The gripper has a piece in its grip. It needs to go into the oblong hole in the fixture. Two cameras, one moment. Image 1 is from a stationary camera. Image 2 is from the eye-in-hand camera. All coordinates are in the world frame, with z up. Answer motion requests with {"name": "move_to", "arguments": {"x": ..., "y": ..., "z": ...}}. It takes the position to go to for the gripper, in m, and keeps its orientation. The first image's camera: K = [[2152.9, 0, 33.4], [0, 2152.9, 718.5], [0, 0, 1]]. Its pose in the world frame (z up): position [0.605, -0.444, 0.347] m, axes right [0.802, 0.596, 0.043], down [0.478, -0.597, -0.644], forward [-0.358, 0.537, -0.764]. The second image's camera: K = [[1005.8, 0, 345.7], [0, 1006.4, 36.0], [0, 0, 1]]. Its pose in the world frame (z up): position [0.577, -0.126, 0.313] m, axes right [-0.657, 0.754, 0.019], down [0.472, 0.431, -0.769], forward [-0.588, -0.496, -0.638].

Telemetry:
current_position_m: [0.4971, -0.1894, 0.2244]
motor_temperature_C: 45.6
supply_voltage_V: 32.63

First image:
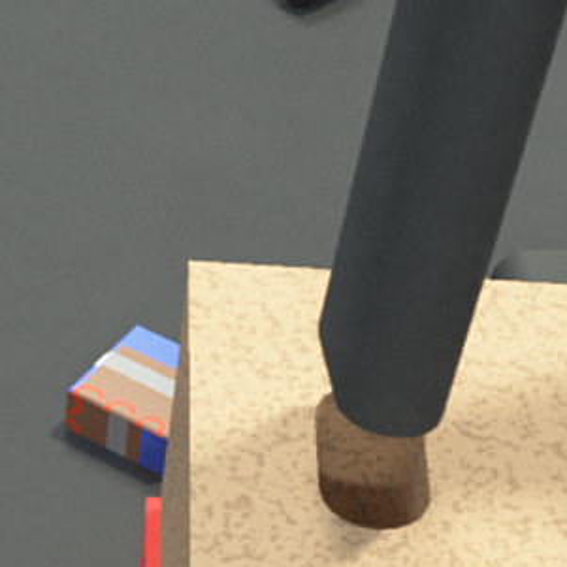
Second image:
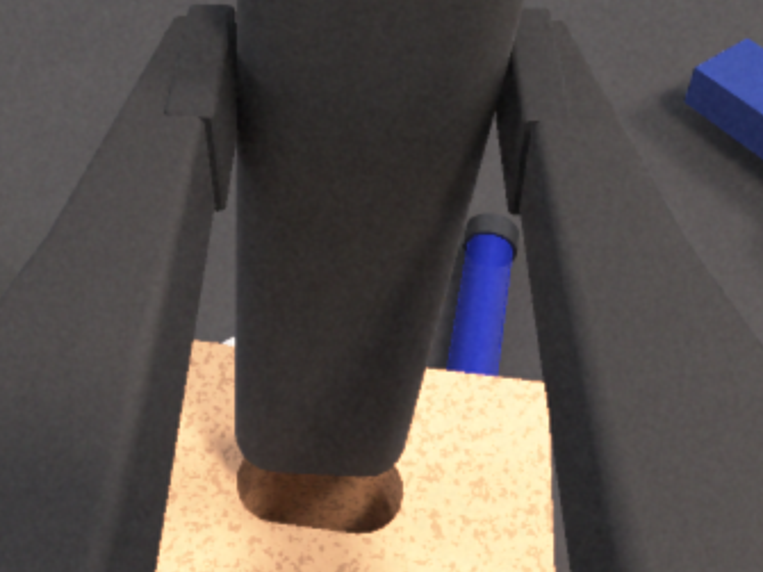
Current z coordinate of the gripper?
0.2244
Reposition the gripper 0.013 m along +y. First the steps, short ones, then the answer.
Now at [0.4971, -0.1894, 0.2244]
Move by [0.0000, 0.0130, 0.0000]
x: 0.4971 + 0.0000 = 0.4971
y: -0.1894 + 0.0130 = -0.1764
z: 0.2244 + 0.0000 = 0.2244
Final answer: {"name": "move_to", "arguments": {"x": 0.4971, "y": -0.1764, "z": 0.2244}}
